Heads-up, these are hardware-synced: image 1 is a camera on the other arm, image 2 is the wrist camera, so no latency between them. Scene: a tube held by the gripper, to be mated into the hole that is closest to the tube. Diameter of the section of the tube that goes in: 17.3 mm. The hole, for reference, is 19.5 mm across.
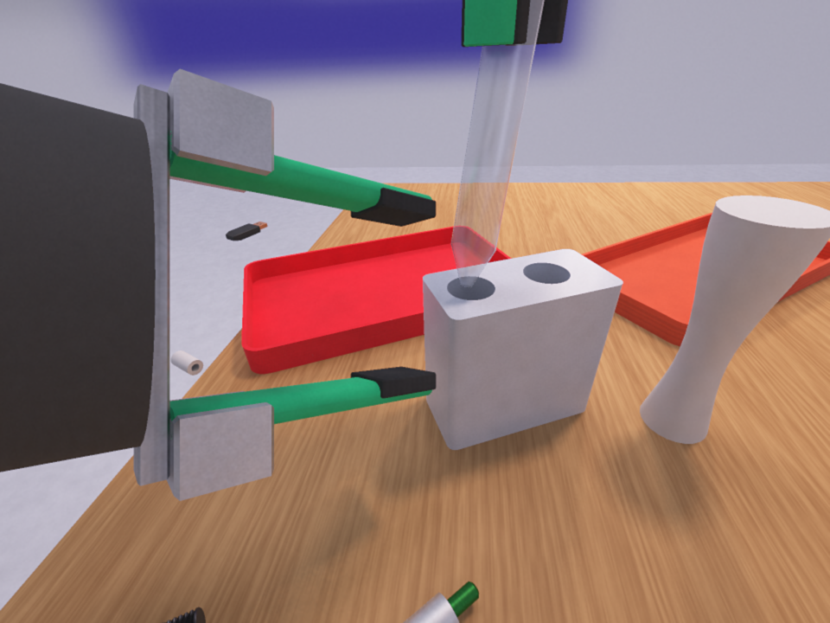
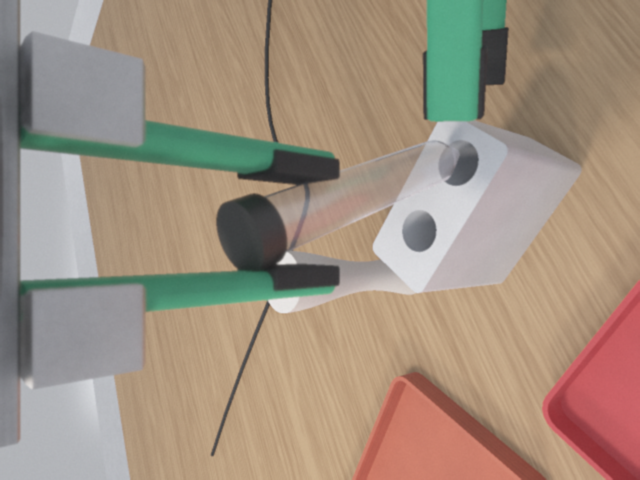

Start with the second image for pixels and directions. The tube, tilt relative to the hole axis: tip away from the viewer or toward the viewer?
away
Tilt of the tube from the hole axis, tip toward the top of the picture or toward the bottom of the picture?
up
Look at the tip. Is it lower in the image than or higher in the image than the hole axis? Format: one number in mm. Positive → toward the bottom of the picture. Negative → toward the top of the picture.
-3.5
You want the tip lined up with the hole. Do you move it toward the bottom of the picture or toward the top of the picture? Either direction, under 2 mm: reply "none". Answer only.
down
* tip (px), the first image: [466, 286]
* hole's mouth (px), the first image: [470, 287]
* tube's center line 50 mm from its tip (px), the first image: [490, 150]
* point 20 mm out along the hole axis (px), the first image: [473, 241]
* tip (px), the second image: [454, 154]
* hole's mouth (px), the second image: [457, 163]
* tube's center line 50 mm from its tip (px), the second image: [382, 182]
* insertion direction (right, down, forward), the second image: [0.76, 0.00, 0.64]
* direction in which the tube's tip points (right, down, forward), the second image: [0.70, -0.32, 0.63]
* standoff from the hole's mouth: 2.4 mm
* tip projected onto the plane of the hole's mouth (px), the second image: [458, 154]
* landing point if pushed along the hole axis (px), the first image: [466, 291]
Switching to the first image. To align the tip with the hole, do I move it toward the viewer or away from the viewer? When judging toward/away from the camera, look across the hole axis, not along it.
away
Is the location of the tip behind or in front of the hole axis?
in front
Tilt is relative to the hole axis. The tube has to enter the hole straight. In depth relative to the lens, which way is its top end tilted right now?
Away from the lens
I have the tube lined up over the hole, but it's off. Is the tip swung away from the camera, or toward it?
Toward the camera.
